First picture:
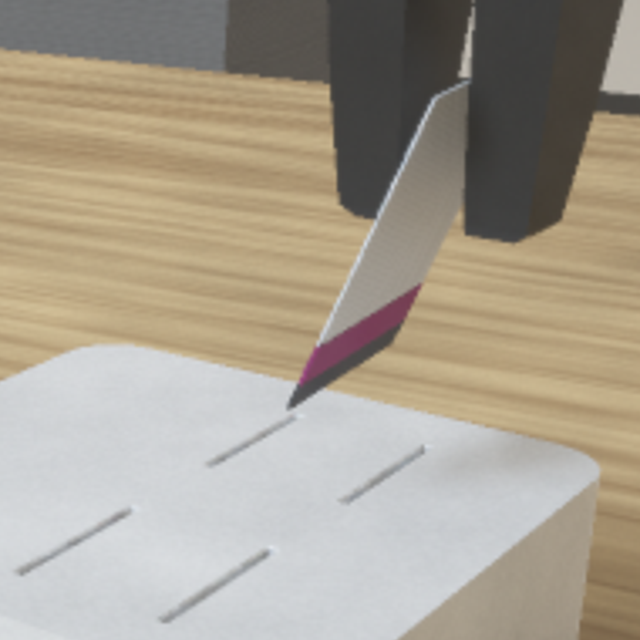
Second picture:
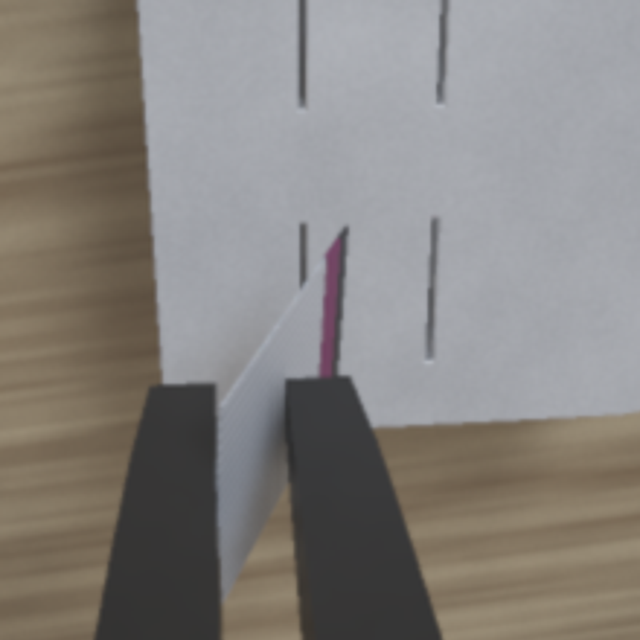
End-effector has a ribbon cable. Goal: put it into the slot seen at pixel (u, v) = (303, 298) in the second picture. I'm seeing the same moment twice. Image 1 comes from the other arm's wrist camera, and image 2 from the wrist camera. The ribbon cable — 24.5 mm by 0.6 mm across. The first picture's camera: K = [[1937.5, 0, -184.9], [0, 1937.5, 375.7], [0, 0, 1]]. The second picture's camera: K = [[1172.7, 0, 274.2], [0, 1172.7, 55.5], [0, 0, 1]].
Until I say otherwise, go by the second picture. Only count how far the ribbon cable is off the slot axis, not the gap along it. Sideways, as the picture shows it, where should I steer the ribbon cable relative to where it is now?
Further left

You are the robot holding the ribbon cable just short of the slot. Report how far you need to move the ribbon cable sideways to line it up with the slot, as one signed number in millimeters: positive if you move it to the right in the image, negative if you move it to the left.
-4.8 mm

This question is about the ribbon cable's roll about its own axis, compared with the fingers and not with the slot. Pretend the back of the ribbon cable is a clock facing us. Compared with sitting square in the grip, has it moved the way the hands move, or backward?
It has moved the way the hands move, 4°.

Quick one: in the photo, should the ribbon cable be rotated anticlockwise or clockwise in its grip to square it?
It should be rotated anticlockwise in its grip.

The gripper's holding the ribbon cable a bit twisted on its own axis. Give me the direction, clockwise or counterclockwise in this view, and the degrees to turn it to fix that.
Counterclockwise, 4°

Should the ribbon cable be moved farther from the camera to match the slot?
Yes

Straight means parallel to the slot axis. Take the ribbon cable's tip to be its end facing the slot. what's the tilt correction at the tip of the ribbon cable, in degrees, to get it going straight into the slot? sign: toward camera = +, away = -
+11°

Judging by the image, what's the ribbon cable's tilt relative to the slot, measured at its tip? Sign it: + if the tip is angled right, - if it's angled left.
21°

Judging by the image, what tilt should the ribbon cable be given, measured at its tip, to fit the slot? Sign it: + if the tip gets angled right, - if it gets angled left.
-21°

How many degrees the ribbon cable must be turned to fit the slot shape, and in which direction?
3° counterclockwise

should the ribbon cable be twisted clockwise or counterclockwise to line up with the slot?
counterclockwise
